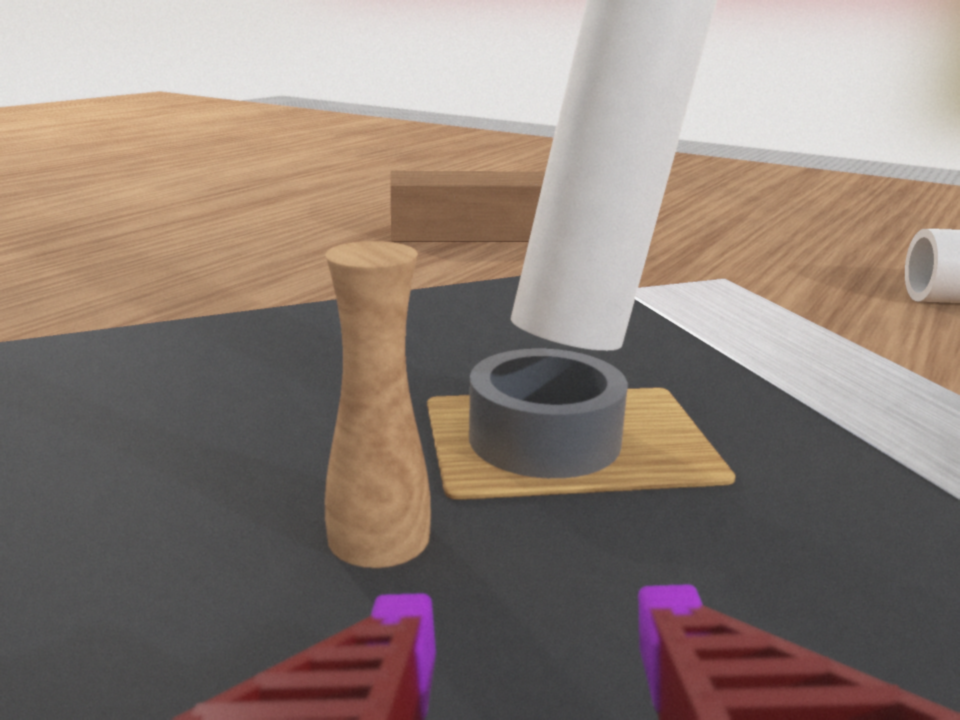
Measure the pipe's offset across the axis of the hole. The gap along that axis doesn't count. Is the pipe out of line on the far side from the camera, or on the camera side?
On the far side from the camera, 1.2 mm.

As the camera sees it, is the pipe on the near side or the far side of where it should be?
the far side

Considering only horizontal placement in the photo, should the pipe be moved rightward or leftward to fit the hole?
It should be moved leftward.

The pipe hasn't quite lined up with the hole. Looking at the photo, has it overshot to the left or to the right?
It has overshot to the right.

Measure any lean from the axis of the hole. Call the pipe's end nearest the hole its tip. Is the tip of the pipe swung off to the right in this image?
No.

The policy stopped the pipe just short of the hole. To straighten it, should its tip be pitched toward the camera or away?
Its tip should be pitched away from the camera.

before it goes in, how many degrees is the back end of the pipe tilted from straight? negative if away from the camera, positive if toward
-8°
